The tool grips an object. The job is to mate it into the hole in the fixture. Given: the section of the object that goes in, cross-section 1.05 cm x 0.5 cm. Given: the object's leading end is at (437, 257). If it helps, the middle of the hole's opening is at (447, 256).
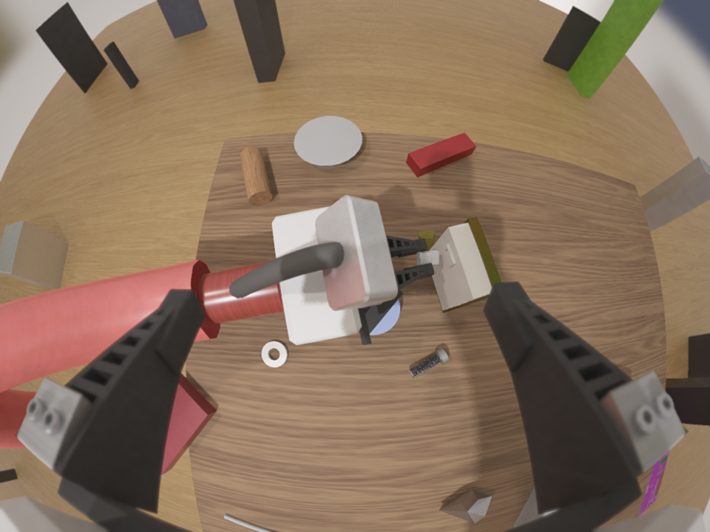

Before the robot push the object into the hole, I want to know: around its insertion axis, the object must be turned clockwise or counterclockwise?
Counterclockwise
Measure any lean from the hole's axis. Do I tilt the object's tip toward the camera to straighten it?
Yes.
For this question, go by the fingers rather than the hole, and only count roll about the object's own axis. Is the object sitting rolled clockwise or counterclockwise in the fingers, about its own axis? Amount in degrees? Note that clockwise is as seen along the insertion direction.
Unclear from this view: somewhere between 44° clockwise and 6° clockwise. I'd look again from closer, or from another side.
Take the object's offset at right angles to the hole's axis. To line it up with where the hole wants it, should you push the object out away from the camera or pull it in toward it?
Pull in
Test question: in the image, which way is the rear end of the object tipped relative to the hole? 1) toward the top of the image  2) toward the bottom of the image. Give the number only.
1
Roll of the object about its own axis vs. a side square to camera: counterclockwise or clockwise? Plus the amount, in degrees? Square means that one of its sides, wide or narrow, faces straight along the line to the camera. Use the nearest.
Can't tell exactly from this view: somewhere between 31° clockwise and 6° counterclockwise. A closer look or another angle would help.
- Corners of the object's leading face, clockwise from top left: (436, 250), (439, 251), (439, 263), (436, 262)
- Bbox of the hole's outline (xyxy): [444, 248, 451, 263]
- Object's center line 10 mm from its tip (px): (427, 258)
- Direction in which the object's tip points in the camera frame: [0.97, -0.11, 0.21]
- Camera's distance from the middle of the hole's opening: 22.7 cm
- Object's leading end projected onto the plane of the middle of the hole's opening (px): (442, 255)
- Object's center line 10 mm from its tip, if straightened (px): (426, 259)
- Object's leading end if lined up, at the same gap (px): (442, 257)
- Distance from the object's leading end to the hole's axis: 10.0 mm
